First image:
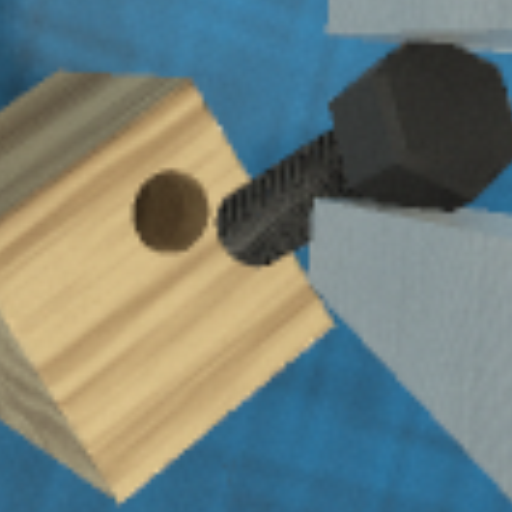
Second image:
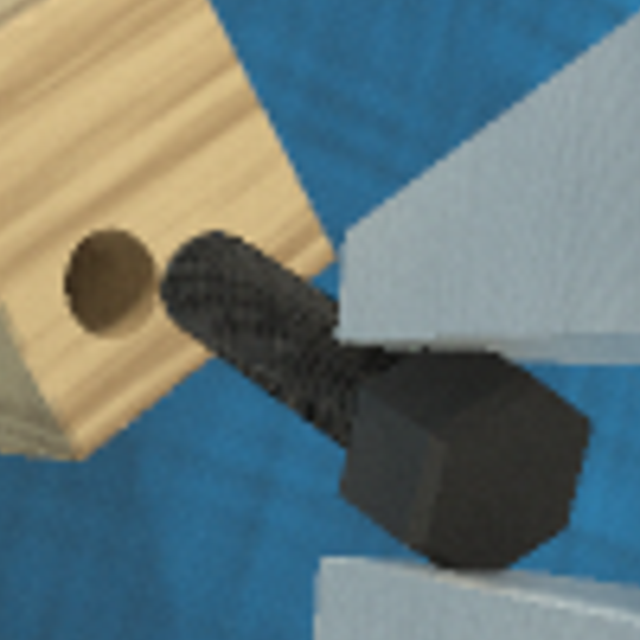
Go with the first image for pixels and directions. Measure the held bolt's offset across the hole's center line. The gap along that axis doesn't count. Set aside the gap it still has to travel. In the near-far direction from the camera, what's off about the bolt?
It's too far from the camera.
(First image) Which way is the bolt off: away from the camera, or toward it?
away
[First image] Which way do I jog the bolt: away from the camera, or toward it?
toward
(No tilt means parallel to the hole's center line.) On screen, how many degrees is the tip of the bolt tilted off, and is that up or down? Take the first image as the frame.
21°, down
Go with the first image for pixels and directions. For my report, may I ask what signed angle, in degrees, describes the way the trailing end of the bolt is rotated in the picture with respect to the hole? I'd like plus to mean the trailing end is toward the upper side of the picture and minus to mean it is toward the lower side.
+21°
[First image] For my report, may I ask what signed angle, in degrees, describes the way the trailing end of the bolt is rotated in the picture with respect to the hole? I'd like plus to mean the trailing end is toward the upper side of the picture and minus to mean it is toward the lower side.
+21°
